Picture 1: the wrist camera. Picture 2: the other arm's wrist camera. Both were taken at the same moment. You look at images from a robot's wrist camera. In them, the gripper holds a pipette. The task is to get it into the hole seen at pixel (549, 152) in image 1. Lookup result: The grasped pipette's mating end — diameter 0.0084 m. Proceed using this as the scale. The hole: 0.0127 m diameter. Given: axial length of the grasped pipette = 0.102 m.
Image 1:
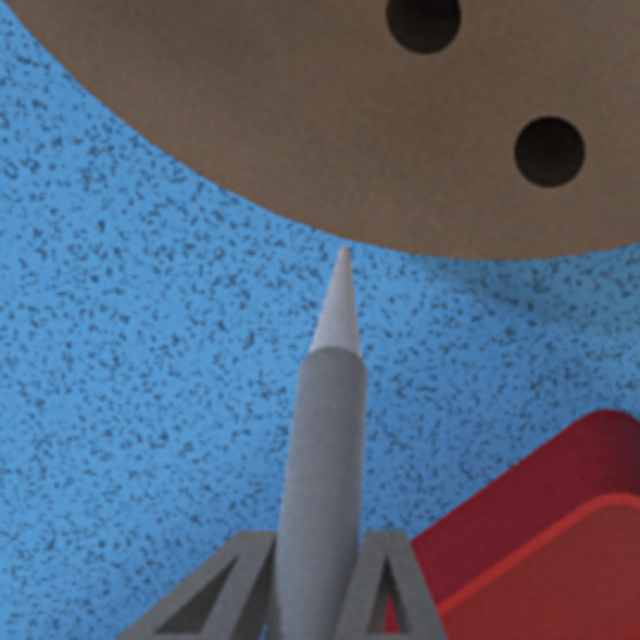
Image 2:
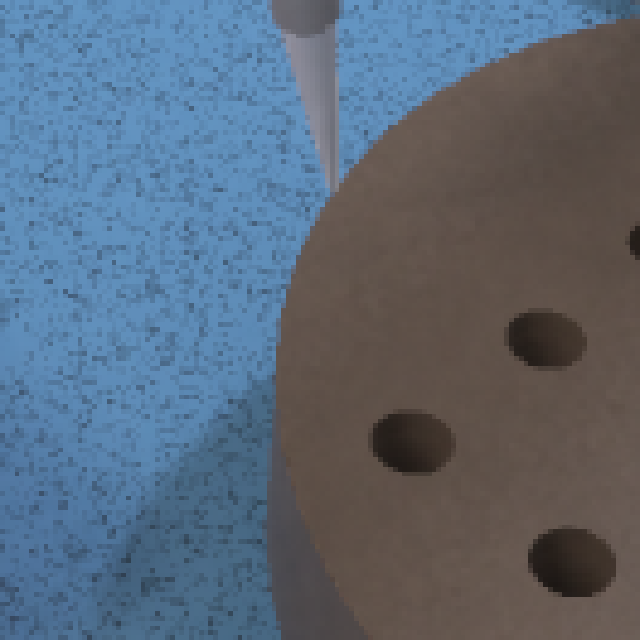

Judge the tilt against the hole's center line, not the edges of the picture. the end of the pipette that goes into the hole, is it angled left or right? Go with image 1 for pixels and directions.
left

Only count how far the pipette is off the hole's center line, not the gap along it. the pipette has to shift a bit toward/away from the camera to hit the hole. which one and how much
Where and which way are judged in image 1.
toward, 18.4 mm

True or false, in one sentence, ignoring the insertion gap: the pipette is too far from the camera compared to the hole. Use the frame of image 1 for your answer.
True, it is too far from the camera.

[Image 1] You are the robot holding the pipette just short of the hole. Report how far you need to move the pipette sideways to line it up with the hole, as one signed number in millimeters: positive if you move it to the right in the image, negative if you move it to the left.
+31.0 mm

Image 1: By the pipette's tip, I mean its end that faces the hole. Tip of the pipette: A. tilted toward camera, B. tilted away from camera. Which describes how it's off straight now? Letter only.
A
